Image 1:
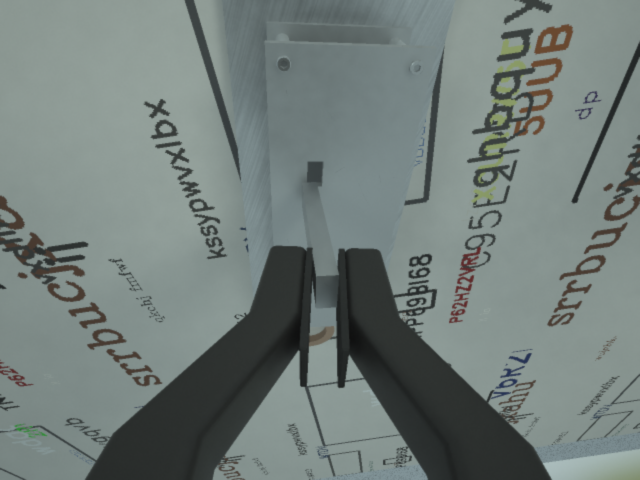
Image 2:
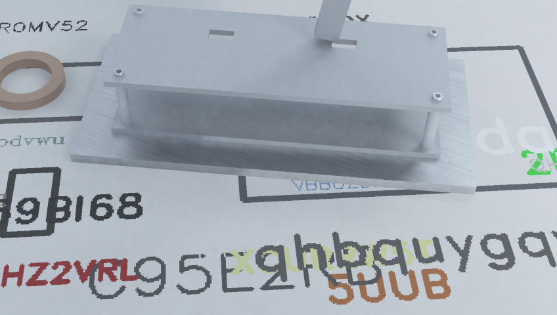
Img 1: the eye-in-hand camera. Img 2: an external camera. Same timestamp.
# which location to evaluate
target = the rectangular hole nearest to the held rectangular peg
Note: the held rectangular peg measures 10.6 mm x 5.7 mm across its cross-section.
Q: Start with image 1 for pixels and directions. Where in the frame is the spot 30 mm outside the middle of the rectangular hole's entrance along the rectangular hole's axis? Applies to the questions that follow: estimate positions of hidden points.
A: (322, 224)
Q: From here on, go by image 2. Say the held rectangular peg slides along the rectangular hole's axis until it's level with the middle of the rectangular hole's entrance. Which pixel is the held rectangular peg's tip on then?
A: (326, 39)
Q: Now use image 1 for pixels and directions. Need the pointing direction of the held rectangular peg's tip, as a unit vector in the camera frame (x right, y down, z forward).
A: [-0.10, -0.53, 0.84]
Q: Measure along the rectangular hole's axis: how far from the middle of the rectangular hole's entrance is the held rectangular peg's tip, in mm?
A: 2.0 mm
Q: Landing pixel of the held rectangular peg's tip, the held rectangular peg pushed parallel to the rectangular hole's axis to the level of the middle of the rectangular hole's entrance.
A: (308, 192)
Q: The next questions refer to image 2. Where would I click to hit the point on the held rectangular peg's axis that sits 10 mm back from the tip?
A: (331, 17)
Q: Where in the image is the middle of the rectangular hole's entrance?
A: (344, 43)
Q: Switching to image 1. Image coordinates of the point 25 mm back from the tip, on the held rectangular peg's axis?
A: (315, 227)
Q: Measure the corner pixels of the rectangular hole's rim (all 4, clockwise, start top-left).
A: (307, 161), (323, 161), (322, 186), (306, 186)
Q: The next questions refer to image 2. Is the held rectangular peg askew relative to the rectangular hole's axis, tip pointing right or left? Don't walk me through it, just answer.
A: Left
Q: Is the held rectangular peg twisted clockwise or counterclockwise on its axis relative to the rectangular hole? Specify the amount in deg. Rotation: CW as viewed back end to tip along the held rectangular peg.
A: 1 degree counterclockwise
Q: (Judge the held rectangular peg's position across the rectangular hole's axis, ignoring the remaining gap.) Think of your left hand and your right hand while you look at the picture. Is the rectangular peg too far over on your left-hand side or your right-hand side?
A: It's too far over on the left-hand side.
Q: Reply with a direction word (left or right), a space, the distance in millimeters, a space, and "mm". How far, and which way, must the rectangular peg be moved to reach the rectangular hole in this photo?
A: right 8.1 mm
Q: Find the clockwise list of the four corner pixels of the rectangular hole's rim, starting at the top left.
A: (332, 38), (357, 40), (356, 49), (331, 47)
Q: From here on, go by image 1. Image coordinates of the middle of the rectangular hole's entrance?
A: (315, 174)
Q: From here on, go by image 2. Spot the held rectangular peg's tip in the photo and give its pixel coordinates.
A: (326, 35)
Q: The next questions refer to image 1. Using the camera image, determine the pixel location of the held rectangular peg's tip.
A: (309, 195)
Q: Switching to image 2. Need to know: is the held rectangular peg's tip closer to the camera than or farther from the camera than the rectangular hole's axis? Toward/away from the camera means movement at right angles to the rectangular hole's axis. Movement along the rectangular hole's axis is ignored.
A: Farther
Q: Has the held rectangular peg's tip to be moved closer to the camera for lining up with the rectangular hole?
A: Yes
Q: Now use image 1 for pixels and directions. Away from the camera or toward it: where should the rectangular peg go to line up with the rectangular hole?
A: Toward it
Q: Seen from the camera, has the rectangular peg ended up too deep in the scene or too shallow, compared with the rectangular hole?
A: Too deep
